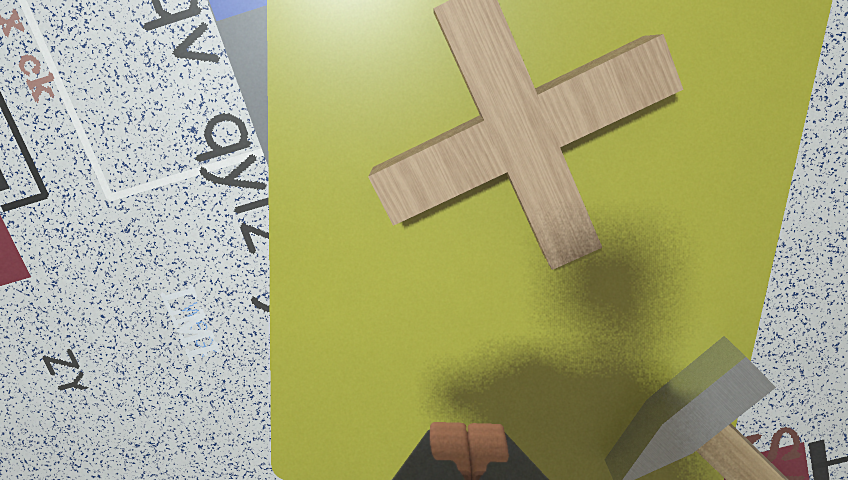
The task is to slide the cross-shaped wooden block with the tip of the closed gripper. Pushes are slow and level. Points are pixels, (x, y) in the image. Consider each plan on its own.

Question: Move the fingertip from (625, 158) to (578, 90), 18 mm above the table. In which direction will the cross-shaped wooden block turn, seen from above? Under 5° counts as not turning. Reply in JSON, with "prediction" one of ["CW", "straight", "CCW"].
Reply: {"prediction": "CCW"}

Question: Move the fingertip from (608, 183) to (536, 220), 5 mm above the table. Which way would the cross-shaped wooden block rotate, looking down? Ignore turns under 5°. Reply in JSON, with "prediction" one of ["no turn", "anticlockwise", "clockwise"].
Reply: {"prediction": "clockwise"}

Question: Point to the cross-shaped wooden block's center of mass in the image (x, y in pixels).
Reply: (518, 130)

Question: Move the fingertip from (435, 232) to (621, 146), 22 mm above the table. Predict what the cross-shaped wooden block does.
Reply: It slides, and turns counterclockwise by about 45° (seen from above).

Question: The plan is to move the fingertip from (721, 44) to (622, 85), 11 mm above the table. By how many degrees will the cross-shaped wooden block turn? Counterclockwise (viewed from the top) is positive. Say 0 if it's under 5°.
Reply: 0
